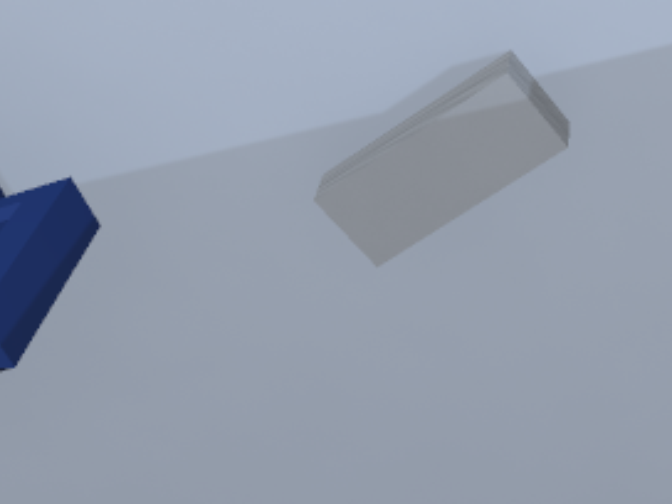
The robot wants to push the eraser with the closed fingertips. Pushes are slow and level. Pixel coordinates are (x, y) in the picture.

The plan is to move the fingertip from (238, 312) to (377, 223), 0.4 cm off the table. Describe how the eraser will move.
It slides along with almost no turn.
